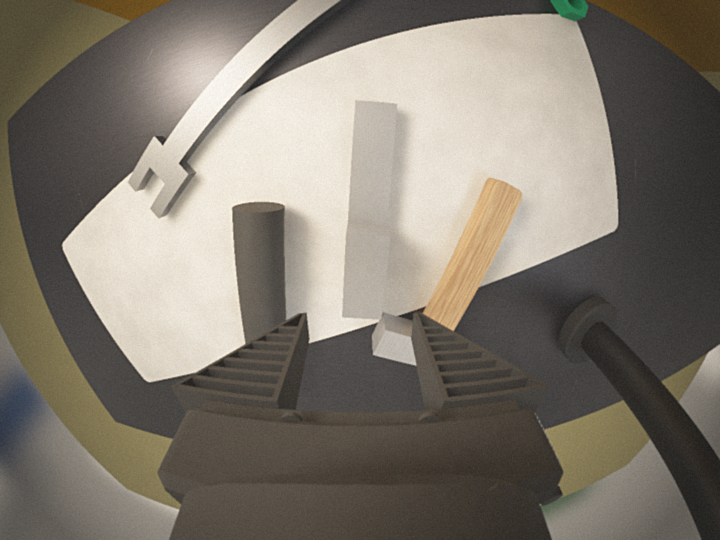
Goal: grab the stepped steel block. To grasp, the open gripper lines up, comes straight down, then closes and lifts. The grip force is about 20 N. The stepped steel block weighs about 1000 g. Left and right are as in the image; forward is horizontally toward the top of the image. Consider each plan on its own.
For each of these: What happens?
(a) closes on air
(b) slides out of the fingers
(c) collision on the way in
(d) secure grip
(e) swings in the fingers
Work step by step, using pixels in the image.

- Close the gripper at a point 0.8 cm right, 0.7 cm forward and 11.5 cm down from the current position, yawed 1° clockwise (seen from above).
Open fingertips: (342, 232) and (399, 233)
Their height above the table: 1.9 cm
Way in: clear.
The fingers overlap it by 2.4 cm from their tips.
Width at the pads: 3.0 cm
Once gripped, the pads press on it head-on.
Weight: about 1000 g
Center of mass: (366, 235), 0.5 cm horizontally from the middle of where it's gripped
The pads can hold that.
Answer: d

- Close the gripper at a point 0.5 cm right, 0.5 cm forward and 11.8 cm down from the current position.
Open fingertips: (338, 234) and (394, 234)
Their height above the table: 1.5 cm
Way in: clear.
The fingers overlap it by 2.8 cm from their tips.
Width at the pads: 3.1 cm
Once gripped, the pads press on it head-on.
Weight: about 1000 g
Center of mass: (366, 235), 0.0 cm horizontally from the middle of where it's gripped
The pads can hold that.
Answer: d
